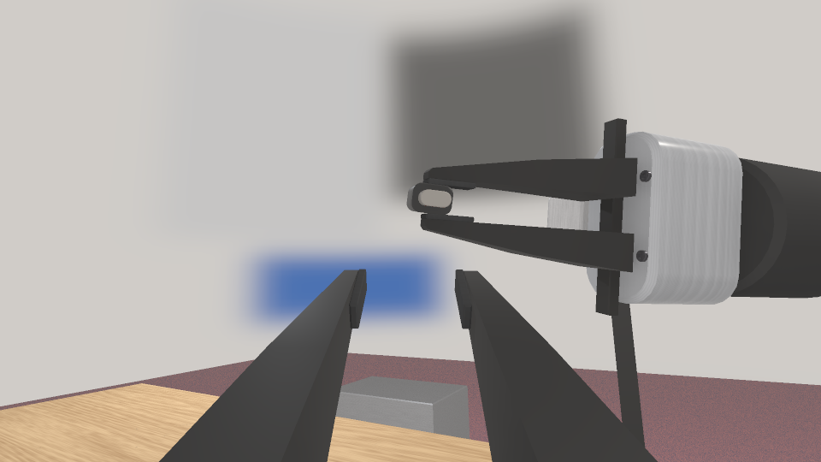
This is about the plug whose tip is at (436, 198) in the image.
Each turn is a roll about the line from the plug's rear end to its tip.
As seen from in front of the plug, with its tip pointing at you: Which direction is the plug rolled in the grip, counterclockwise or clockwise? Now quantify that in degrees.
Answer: clockwise, 3°
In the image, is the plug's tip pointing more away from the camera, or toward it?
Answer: toward
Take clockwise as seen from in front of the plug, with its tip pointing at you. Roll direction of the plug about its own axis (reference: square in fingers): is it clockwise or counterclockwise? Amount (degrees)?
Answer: clockwise, 3°
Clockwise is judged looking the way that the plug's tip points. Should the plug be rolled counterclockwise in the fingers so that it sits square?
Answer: no
